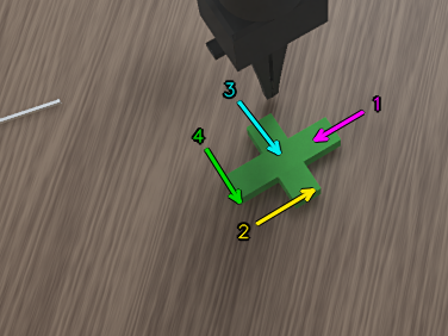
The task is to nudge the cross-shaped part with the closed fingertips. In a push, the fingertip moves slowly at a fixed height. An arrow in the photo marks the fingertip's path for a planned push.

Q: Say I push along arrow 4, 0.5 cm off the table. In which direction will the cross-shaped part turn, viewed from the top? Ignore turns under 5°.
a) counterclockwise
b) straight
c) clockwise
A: a
